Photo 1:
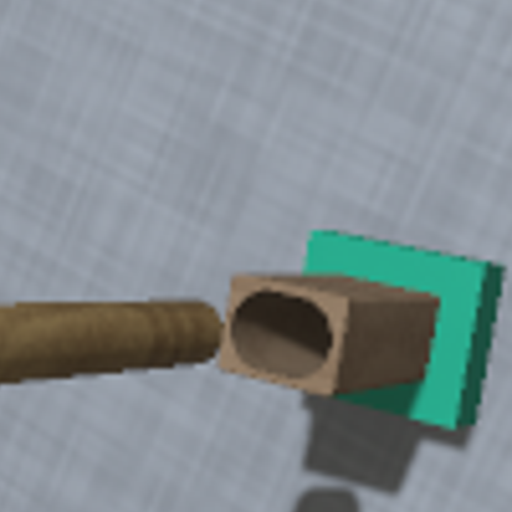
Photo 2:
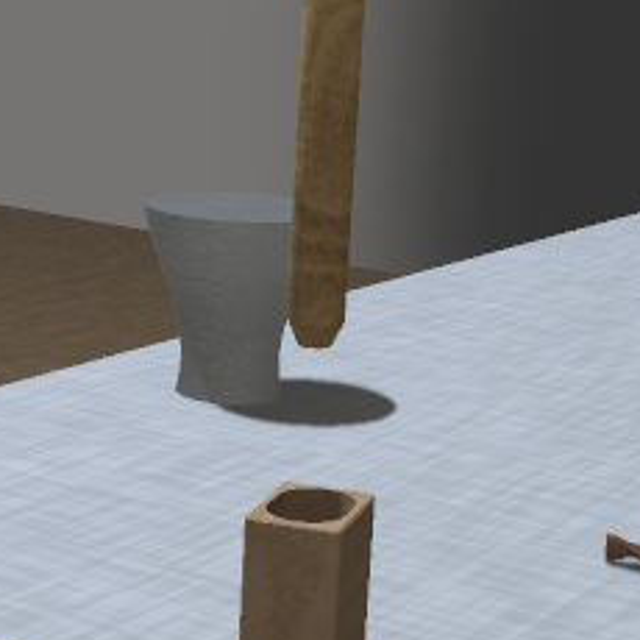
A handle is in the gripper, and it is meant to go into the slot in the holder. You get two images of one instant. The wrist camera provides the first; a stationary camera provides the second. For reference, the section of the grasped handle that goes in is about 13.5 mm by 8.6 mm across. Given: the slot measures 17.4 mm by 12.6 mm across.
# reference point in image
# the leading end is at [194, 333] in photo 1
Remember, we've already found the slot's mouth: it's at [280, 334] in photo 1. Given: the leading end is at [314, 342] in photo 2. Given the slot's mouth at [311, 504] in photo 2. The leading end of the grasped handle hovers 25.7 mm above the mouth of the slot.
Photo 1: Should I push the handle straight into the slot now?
Not yet. Roll the handle 18° clockwise, as seen from its rear end. Then push it straight in.
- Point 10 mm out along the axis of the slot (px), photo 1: [249, 336]
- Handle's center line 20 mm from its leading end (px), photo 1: [110, 338]
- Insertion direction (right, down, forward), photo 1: [0.38, -0.01, 0.93]
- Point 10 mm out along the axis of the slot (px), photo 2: [315, 443]
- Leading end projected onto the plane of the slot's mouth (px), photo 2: [305, 504]
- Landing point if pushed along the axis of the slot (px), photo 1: [281, 327]
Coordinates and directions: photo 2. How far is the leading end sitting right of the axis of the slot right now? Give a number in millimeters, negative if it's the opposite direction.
-1
